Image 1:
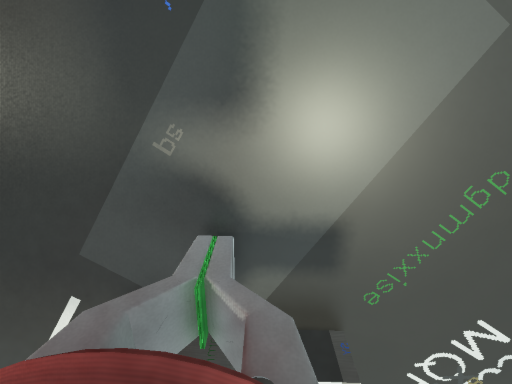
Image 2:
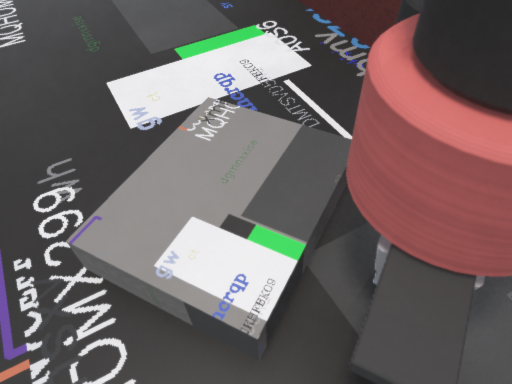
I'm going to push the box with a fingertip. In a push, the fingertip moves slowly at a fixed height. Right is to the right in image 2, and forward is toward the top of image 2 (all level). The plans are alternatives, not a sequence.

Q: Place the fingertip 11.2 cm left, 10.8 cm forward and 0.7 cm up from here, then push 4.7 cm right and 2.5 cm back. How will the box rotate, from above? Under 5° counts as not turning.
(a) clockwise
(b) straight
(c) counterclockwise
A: a

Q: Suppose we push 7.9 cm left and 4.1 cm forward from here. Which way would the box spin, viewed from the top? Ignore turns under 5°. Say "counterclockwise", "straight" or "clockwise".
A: straight

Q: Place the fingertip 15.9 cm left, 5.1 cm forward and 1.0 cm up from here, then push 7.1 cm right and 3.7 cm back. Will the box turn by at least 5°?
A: Yes.

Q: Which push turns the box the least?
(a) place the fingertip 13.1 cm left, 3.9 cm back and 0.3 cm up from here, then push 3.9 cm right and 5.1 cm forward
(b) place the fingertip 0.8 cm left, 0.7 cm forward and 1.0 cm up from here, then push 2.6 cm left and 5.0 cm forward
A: (a)

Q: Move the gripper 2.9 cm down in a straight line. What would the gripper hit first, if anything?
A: The table

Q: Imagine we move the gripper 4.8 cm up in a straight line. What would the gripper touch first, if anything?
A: Nothing
